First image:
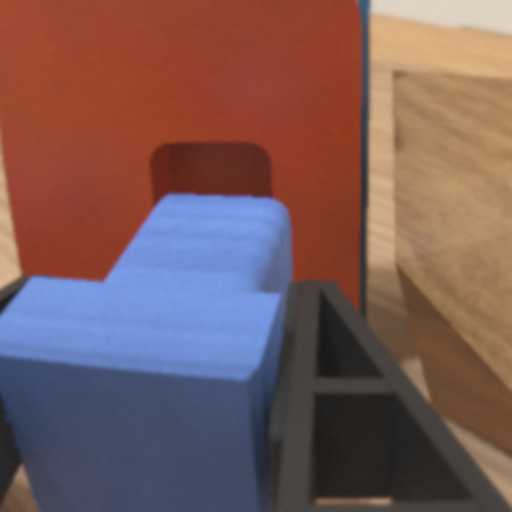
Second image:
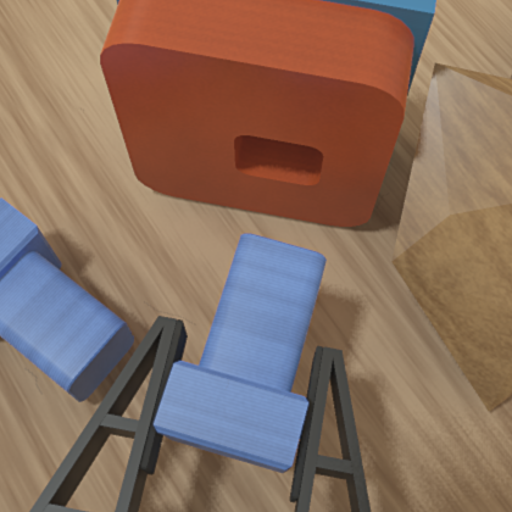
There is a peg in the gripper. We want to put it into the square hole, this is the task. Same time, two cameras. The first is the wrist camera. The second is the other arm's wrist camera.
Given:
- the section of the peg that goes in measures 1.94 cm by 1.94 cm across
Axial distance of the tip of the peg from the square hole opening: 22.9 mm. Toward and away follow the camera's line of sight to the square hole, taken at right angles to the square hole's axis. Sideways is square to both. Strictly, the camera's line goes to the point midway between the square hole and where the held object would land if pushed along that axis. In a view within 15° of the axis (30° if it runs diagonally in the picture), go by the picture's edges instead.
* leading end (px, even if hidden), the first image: (225, 256)

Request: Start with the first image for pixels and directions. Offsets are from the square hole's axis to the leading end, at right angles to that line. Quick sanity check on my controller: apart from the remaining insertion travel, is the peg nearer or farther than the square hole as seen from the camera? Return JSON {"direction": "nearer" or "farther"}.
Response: {"direction": "nearer"}

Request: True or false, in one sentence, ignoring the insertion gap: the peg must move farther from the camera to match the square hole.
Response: True, it must move farther from the camera.
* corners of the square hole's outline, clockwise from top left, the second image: (233, 132), (324, 149), (318, 187), (235, 172)
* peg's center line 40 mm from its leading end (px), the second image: (229, 437)
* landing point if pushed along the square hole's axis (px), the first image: (244, 199)
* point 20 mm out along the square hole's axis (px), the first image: (191, 249)
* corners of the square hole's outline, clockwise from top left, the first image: (147, 142), (271, 141), (274, 256), (157, 255)

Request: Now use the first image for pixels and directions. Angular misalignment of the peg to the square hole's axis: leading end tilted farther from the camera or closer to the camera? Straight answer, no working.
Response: closer

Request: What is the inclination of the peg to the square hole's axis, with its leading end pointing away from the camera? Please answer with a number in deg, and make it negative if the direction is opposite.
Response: -6
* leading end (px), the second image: (283, 254)

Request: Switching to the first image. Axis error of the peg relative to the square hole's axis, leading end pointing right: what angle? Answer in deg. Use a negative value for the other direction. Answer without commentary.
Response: 4

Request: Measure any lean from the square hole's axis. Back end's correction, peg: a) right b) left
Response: a
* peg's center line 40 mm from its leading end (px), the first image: (141, 445)
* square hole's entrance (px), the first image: (211, 200)
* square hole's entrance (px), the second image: (277, 161)
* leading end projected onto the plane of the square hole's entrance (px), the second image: (300, 165)
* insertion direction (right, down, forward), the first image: [0.00, -0.35, 0.94]
